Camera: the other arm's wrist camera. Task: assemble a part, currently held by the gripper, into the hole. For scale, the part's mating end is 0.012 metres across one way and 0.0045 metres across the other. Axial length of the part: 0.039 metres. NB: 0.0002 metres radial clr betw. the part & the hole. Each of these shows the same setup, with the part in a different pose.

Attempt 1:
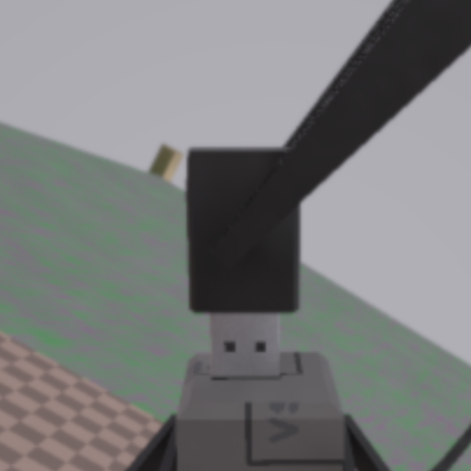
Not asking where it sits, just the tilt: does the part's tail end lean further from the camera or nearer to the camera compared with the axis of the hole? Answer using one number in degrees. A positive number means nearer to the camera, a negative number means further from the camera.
0

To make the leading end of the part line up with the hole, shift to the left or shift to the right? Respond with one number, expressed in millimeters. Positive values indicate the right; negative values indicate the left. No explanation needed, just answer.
0.0

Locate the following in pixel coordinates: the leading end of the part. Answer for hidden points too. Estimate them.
(245,374)

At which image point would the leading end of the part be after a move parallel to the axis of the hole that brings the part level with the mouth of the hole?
(245,375)

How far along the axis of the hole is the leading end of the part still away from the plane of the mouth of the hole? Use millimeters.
0.2 mm

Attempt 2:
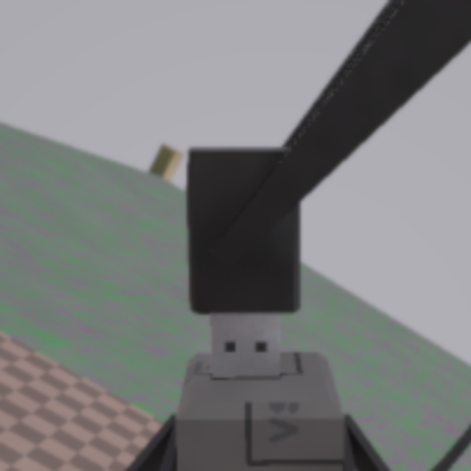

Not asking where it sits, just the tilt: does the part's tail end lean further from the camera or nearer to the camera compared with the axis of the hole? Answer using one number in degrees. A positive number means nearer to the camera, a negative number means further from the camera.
0

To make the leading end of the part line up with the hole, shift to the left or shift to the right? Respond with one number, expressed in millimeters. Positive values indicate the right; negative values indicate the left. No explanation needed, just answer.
-0.1

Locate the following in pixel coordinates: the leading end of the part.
(246,374)

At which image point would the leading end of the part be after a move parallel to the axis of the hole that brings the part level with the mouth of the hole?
(246,375)

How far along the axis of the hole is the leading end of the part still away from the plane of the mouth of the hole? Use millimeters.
0.2 mm

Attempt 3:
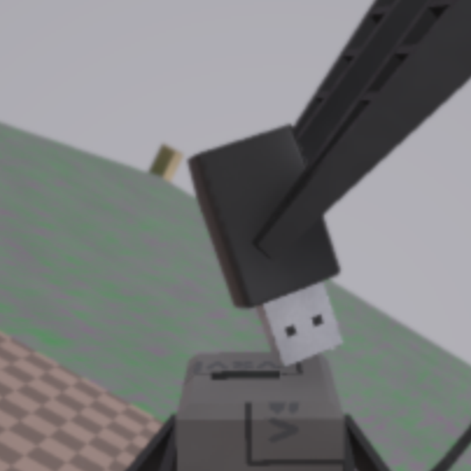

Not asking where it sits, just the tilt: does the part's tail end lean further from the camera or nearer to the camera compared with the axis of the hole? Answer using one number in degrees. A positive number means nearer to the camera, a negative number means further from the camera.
-6

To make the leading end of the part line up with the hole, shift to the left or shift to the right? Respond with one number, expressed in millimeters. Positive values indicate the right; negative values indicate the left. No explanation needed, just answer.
-11.4

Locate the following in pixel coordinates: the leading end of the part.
(309,355)

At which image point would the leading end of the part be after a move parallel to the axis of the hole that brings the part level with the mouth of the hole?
(309,372)

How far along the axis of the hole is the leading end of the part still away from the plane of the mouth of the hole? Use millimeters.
3.1 mm

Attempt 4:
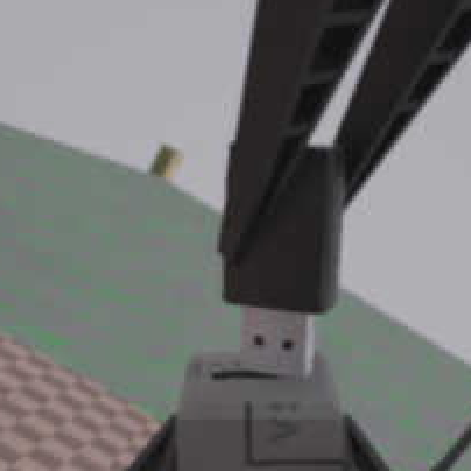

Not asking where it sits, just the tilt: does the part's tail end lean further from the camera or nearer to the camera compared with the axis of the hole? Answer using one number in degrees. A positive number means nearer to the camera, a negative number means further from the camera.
0

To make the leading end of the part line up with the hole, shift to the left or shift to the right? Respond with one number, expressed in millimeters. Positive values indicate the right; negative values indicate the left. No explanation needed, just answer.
-5.4

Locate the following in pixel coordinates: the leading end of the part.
(276,371)

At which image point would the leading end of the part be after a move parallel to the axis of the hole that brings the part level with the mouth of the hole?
(276,376)

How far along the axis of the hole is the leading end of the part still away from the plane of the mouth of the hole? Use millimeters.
0.9 mm

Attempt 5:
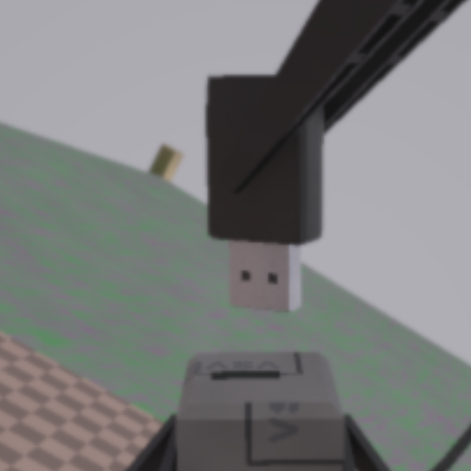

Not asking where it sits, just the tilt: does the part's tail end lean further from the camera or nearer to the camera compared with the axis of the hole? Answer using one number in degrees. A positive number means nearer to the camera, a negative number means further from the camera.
0

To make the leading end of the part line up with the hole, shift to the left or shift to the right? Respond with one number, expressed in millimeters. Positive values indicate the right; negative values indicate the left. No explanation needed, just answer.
-3.6

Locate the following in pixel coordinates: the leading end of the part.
(265,306)

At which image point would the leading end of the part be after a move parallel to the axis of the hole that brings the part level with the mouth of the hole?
(265,369)

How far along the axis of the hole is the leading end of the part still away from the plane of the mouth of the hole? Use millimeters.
11.6 mm

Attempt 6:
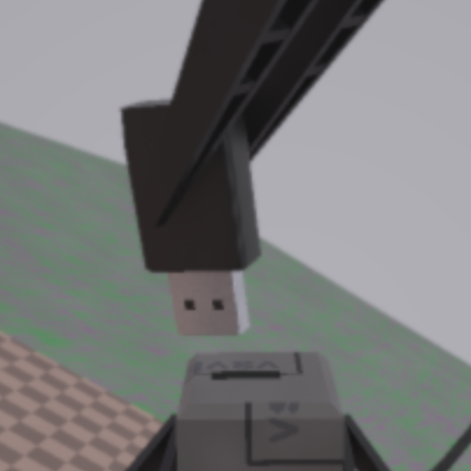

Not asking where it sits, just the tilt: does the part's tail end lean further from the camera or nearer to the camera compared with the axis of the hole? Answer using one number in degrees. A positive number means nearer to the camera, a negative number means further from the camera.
5

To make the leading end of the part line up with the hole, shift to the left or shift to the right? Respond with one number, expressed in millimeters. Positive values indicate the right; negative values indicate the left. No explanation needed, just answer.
5.5

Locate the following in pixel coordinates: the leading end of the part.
(213,331)

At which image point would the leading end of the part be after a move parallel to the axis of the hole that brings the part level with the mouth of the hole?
(214,375)

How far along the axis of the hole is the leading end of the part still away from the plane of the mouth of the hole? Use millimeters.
8.1 mm

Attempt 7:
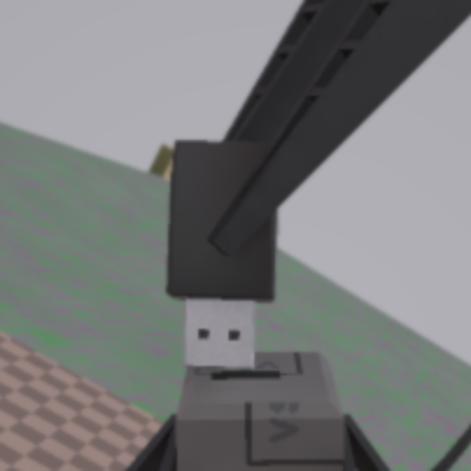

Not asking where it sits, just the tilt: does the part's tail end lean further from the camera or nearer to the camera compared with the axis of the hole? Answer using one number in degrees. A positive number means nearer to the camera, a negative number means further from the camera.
-18

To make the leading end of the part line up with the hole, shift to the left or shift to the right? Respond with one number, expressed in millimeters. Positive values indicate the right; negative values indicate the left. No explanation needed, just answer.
4.7

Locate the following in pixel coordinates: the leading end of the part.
(218,368)

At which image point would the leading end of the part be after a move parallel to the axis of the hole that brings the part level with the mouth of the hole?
(219,376)

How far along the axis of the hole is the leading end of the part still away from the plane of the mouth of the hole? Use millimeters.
1.6 mm

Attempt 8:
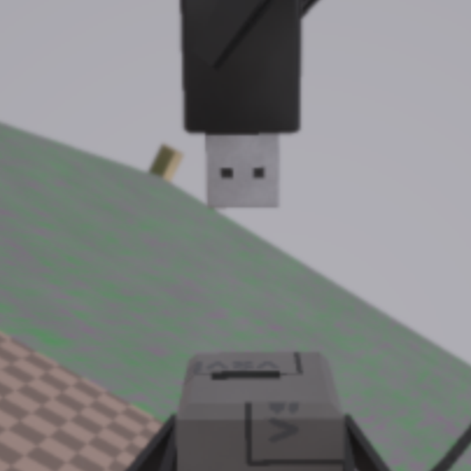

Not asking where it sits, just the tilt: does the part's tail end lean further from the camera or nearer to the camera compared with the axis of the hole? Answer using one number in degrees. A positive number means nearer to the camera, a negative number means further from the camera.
0

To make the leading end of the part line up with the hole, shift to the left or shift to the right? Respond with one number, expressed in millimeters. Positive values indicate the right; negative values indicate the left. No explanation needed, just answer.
0.0

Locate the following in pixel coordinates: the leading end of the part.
(243,206)

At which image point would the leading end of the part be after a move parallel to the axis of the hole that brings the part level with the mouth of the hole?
(245,374)

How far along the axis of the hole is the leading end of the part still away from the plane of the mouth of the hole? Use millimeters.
29.6 mm
